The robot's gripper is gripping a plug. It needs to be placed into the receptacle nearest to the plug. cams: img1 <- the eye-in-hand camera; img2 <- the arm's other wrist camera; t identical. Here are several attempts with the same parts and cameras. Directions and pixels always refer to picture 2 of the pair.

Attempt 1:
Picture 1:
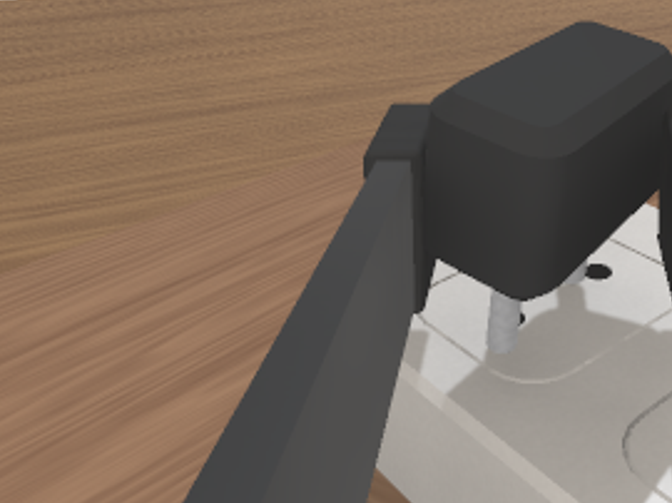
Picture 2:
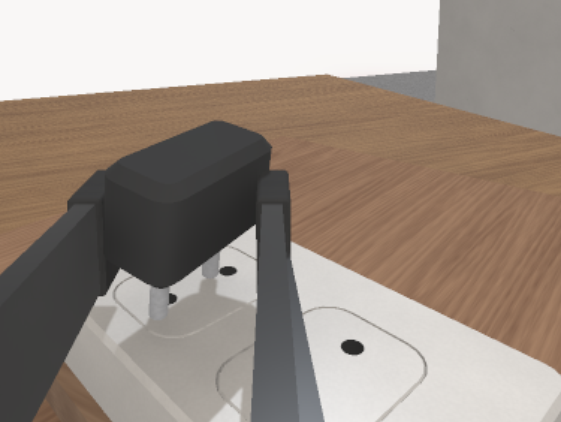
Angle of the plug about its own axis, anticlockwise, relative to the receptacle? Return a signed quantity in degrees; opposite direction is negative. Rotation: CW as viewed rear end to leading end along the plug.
15

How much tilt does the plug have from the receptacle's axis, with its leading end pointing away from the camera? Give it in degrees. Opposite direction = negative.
8

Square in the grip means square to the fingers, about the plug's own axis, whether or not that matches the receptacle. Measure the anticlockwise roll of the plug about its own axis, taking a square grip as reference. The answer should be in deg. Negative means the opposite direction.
-32

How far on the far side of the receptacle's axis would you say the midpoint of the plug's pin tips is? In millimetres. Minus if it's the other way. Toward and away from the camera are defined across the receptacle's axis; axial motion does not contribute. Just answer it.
-5
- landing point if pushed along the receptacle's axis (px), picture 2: (185, 296)
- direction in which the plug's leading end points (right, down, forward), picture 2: [-0.11, 0.95, 0.28]
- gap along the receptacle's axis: 1 mm

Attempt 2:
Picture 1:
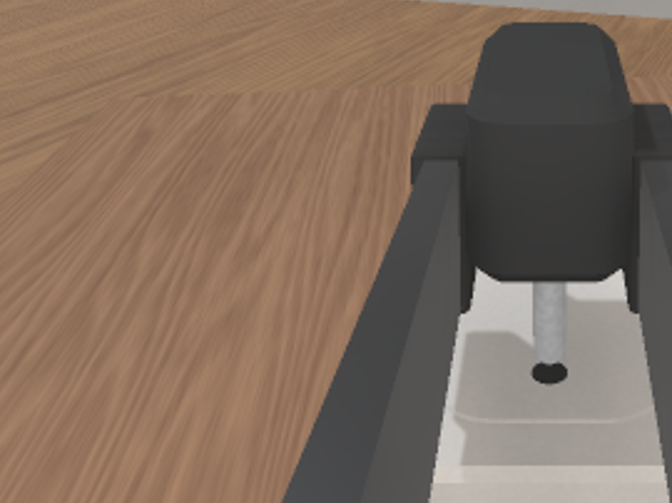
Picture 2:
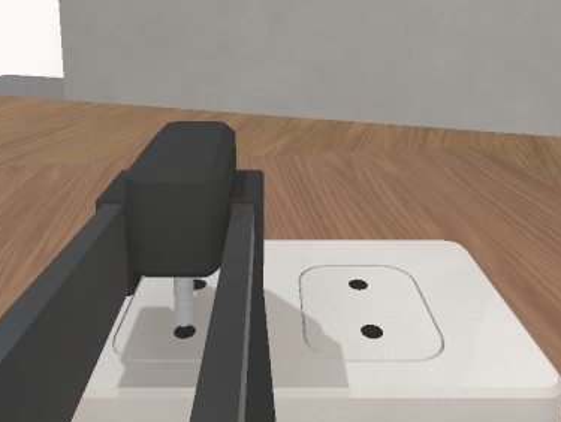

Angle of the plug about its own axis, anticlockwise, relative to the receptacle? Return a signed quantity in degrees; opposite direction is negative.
0

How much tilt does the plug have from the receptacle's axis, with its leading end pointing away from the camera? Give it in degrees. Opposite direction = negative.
0

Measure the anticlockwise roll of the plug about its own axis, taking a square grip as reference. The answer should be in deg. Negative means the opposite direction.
0

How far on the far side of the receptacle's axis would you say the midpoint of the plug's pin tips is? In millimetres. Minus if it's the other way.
0
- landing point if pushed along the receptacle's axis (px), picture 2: (191, 306)
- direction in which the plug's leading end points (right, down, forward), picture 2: [0.00, 0.99, 0.16]
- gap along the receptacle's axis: 2 mm

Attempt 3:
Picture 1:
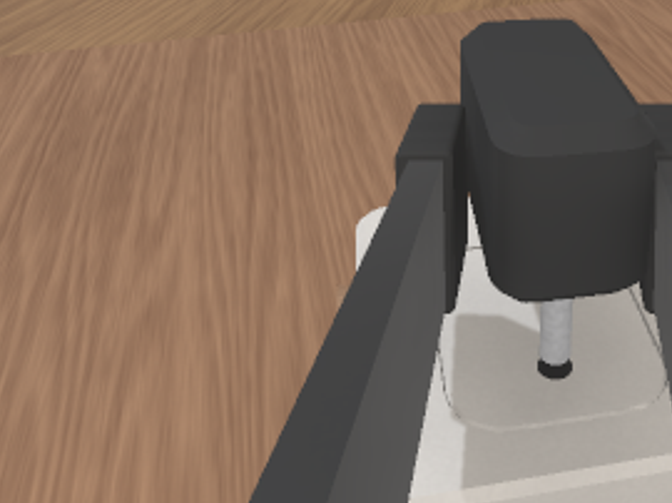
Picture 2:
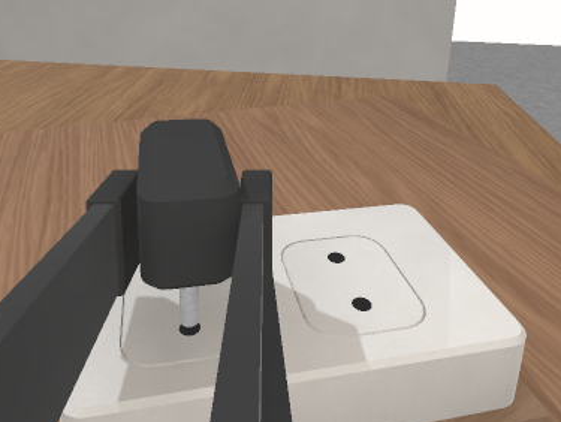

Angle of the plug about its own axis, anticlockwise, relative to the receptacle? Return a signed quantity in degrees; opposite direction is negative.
0

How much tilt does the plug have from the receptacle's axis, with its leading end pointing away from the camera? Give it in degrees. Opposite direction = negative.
-1

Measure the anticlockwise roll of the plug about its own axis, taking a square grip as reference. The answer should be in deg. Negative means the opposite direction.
12

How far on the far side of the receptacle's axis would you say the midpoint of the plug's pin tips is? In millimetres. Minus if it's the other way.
0
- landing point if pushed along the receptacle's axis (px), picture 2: (187, 299)
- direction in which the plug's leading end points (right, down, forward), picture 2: [-0.03, 0.96, 0.27]
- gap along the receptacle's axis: 1 mm

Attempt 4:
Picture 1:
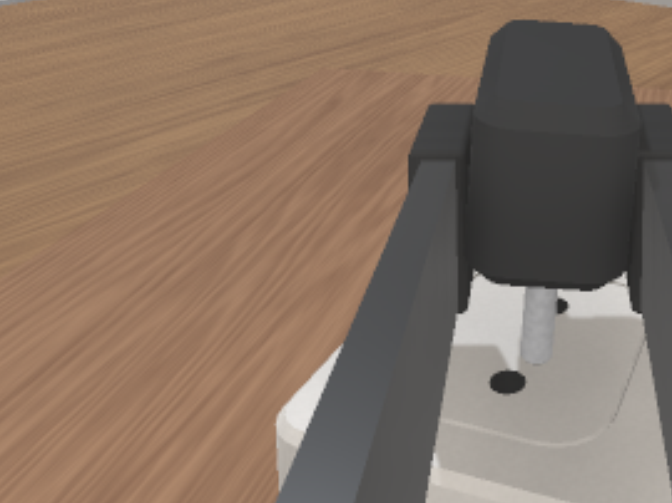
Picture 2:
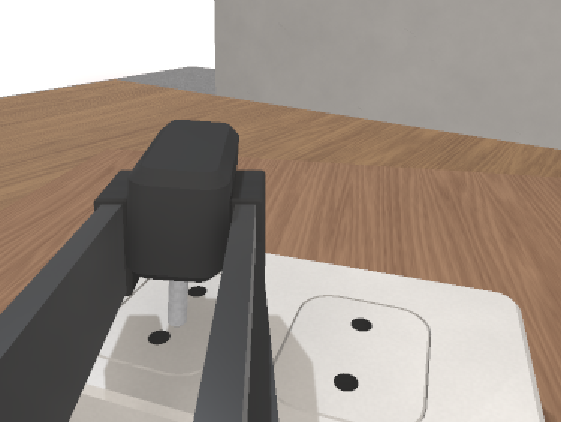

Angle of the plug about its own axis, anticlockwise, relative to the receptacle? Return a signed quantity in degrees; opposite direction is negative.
19

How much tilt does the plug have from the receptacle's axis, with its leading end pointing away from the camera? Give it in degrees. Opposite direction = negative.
3

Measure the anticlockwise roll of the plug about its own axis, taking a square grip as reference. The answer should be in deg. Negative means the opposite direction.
0

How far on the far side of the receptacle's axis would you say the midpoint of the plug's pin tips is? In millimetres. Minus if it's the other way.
2
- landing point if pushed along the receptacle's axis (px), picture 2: (184, 307)
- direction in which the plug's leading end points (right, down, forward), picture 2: [-0.08, 0.98, 0.19]
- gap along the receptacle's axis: 3 mm

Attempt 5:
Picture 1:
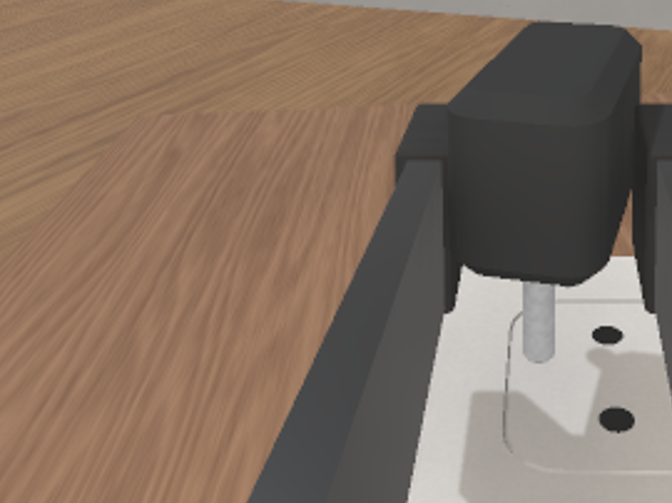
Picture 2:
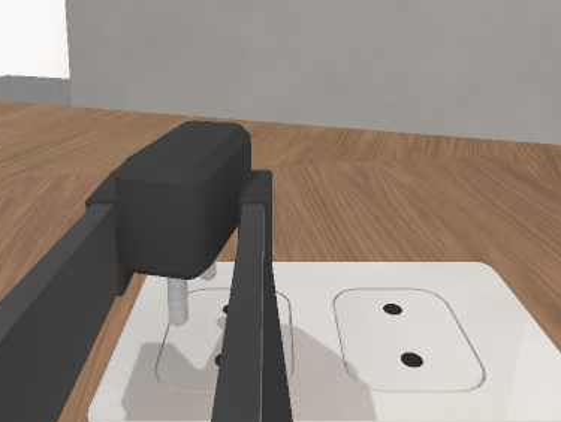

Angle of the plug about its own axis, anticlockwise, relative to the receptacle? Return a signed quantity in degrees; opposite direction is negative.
-13

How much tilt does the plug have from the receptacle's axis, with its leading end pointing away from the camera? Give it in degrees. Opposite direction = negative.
0

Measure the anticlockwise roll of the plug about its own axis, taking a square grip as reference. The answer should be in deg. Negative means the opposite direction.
-13

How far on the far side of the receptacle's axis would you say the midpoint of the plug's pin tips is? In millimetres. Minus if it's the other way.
2
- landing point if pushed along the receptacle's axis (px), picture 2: (195, 331)
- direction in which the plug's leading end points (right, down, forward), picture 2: [0.00, 0.99, 0.16]
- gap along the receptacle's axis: 9 mm
